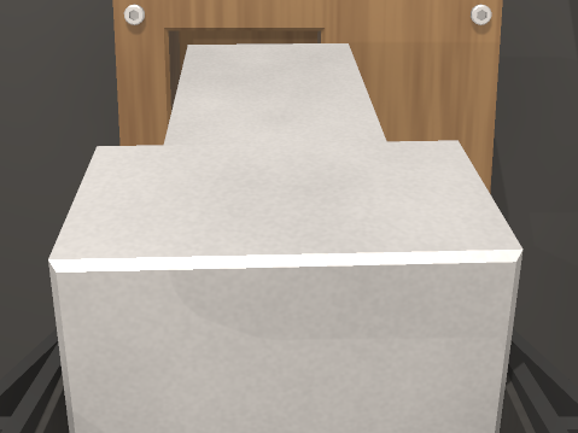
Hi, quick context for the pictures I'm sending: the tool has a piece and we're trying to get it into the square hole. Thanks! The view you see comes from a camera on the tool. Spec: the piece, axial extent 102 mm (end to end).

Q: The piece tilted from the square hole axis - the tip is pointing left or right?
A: left
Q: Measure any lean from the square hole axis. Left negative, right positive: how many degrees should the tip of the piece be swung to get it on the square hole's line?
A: 3.4°
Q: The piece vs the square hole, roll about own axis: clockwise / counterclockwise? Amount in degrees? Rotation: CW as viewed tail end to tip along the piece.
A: 0.0°
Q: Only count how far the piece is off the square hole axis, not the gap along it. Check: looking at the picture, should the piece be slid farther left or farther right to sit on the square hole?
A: Farther left
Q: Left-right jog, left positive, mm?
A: 6.3 mm
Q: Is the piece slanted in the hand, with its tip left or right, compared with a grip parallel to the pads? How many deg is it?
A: 2.5° left
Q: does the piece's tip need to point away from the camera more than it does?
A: yes
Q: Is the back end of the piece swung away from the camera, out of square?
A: Yes
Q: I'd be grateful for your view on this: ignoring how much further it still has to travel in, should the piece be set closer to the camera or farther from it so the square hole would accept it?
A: farther
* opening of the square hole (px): [245, 105]
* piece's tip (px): [268, 117]
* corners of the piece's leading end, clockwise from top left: [187, 44], [348, 43], [343, 184], [194, 187]
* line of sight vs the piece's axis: 23.5°
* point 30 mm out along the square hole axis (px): [238, 140]
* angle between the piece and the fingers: 7.9°
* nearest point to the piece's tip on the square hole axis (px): [243, 117]
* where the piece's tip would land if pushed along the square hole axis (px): [269, 105]
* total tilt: 7.7°
